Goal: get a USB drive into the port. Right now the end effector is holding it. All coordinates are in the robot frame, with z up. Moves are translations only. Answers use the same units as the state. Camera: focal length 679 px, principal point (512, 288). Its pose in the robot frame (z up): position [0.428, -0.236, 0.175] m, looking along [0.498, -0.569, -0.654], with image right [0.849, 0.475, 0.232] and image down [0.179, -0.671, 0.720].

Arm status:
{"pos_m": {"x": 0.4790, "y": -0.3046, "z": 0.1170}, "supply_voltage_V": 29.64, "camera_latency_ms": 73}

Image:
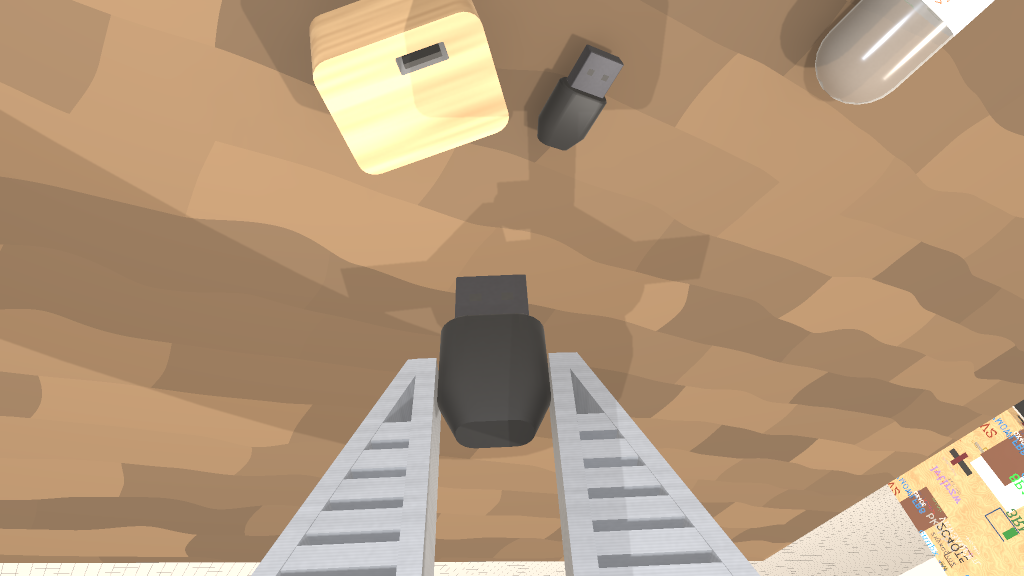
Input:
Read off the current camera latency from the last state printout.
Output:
73 ms
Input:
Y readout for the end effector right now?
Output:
-0.3046
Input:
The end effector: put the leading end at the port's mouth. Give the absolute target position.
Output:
{"x": 0.4765, "y": -0.3024, "z": 0.0437}
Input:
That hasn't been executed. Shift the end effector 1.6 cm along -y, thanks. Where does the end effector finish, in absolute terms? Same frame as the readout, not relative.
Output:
{"x": 0.4790, "y": -0.3206, "z": 0.1170}
